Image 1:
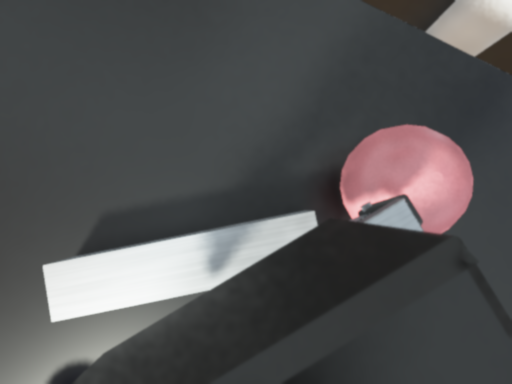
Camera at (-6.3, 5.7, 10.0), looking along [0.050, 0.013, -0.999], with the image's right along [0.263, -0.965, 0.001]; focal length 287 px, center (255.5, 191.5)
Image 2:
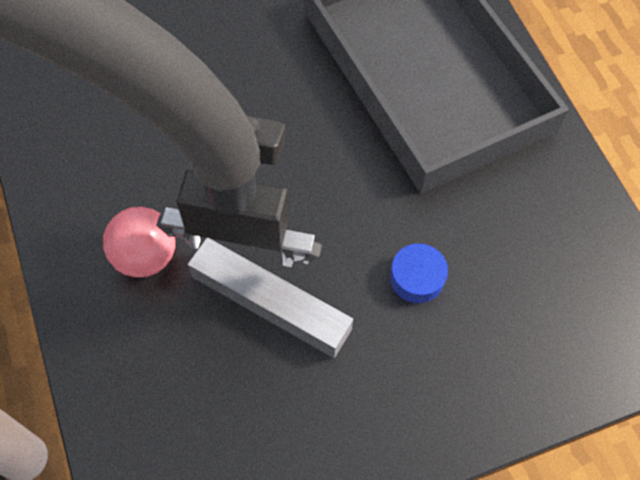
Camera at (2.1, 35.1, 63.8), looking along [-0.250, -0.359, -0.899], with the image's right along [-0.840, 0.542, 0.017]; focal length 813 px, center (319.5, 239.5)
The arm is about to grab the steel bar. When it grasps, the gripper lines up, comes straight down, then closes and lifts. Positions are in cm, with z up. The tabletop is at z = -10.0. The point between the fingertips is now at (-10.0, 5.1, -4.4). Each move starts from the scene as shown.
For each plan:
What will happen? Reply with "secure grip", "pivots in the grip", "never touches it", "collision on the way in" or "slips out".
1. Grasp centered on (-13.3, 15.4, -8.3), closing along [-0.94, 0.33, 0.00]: slips out
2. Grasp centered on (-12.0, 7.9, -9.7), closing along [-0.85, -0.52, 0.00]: secure grip
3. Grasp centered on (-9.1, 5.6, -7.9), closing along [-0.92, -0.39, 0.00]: pivots in the grip
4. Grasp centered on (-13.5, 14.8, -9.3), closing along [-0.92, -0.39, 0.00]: pivots in the grip
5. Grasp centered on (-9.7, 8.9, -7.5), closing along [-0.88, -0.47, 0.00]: secure grip
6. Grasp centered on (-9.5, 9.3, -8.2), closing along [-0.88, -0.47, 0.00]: secure grip
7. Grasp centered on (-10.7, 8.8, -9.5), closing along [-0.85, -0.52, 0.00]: secure grip
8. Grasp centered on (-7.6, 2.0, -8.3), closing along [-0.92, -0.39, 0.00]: pivots in the grip
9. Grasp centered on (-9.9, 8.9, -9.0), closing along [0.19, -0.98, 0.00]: collision on the way in
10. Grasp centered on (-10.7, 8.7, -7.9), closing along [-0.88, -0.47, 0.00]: secure grip
